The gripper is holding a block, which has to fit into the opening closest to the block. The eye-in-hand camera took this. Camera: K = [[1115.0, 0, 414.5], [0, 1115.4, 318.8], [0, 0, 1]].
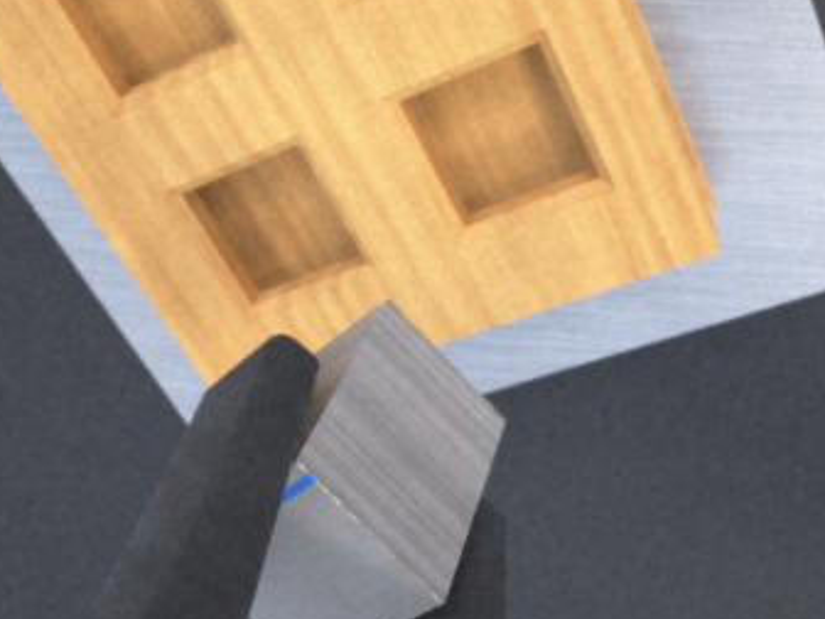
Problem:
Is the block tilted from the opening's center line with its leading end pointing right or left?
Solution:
right

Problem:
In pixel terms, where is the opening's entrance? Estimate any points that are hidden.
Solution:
[497, 145]

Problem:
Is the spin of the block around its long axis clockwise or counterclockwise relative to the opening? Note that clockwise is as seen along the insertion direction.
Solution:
counterclockwise

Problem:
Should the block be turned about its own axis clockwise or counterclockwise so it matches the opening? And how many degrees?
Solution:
clockwise, 17°

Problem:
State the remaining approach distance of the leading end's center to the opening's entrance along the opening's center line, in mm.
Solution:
59.8 mm

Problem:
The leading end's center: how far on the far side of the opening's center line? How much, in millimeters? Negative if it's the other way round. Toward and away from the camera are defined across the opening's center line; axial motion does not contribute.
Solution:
4.8

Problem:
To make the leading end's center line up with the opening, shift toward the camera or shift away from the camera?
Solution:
toward

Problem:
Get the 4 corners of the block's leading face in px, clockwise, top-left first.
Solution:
[277, 380], [388, 297], [506, 419], [389, 490]

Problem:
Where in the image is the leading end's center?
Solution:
[389, 399]

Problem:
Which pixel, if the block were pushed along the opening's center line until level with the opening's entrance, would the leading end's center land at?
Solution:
[464, 165]

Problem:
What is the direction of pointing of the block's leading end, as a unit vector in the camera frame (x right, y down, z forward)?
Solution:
[0.26, -0.51, 0.82]

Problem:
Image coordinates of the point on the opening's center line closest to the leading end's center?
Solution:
[434, 375]

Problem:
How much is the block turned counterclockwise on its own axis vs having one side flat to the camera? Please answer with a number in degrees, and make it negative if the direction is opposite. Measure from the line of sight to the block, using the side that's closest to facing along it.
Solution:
-24
